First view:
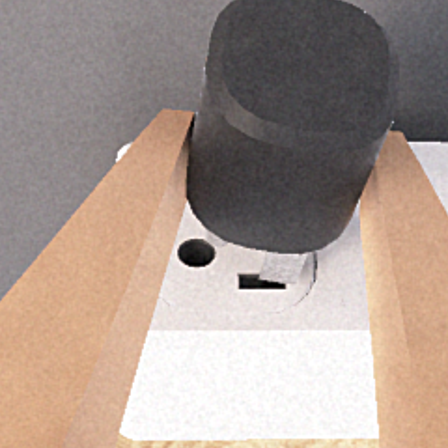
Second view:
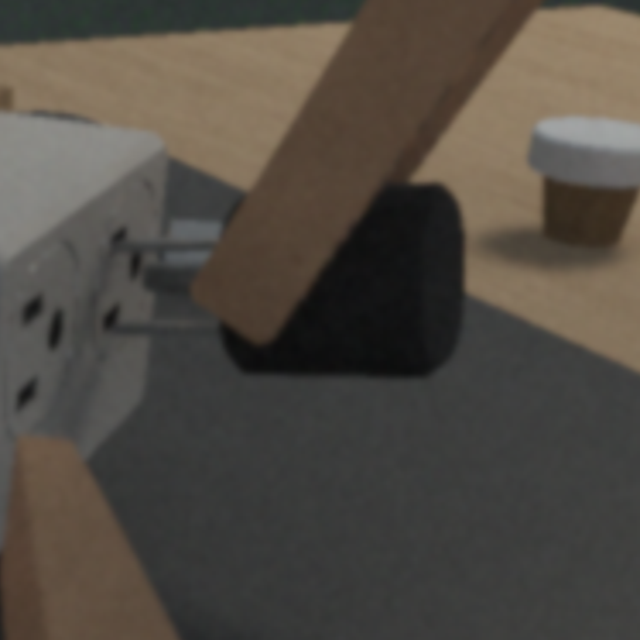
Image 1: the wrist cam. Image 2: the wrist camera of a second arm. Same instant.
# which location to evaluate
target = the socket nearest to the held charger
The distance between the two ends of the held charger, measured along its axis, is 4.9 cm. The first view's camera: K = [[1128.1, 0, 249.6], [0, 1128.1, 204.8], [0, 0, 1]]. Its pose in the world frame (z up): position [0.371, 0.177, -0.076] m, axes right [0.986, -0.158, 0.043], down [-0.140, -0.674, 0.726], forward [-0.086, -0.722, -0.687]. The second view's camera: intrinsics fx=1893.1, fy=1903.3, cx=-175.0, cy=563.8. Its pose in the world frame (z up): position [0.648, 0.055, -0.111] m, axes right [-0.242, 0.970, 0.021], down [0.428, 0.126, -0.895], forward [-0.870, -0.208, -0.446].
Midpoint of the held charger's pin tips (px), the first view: x=251, y=242
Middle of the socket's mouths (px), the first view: x=230, y=253
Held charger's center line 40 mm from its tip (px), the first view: x=294, y=99
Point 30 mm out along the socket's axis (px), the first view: x=238, y=124
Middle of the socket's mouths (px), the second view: x=124, y=271
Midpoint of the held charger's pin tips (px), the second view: x=131, y=282
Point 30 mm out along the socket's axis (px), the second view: x=310, y=301
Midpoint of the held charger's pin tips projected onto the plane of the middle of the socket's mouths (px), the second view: x=117, y=280
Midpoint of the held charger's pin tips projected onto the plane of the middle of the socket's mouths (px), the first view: x=250, y=250
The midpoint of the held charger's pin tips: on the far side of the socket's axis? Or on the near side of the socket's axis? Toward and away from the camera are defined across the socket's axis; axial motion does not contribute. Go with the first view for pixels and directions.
Far side
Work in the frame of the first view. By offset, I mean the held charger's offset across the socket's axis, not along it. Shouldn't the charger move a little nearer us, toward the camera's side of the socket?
Yes
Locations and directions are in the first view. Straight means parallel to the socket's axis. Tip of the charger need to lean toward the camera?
Yes
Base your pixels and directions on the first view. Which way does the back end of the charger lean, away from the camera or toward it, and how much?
Toward the camera, 11 degrees.
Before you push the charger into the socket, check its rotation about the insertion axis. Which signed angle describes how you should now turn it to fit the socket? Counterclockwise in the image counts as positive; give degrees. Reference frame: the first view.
+7°
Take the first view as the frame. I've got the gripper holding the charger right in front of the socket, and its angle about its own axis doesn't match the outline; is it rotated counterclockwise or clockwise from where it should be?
It's rotated 7° clockwise from where it should be.
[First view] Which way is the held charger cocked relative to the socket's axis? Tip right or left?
Left
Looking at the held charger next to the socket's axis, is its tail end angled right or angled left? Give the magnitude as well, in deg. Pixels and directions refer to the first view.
Right, 6°
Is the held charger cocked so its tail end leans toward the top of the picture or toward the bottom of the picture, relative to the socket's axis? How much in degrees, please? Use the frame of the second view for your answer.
Up, 9°
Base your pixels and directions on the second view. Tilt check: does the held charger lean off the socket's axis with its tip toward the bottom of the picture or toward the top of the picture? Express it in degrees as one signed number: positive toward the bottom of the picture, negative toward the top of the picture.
9
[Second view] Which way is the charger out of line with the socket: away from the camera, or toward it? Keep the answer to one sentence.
It is out of line toward the camera.
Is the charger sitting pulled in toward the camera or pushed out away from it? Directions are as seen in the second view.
Pulled in toward the camera, 3 mm.
